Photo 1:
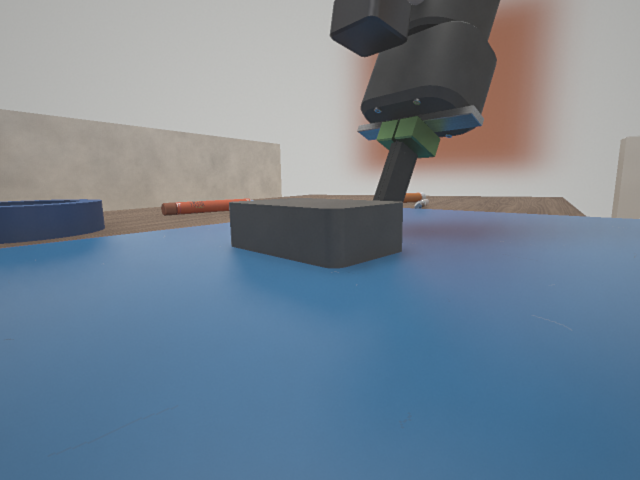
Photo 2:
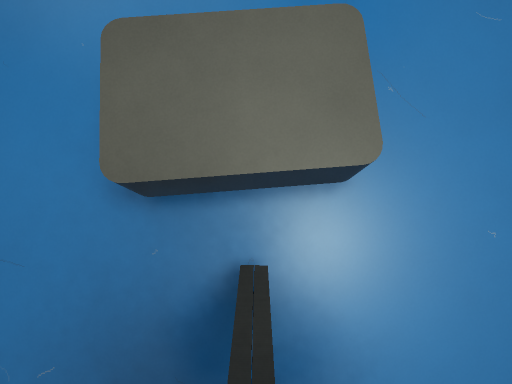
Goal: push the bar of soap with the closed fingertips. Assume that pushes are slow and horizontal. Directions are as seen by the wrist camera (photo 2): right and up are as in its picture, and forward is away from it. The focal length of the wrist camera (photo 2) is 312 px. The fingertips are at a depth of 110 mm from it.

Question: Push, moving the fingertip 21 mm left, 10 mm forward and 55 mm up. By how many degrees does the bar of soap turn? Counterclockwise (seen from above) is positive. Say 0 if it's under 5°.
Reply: -24

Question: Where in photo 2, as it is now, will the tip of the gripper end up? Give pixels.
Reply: [198, 139]

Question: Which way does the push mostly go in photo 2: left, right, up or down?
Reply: up

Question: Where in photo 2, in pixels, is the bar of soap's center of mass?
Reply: [239, 106]

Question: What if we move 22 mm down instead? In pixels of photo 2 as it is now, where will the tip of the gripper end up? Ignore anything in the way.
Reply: [253, 354]
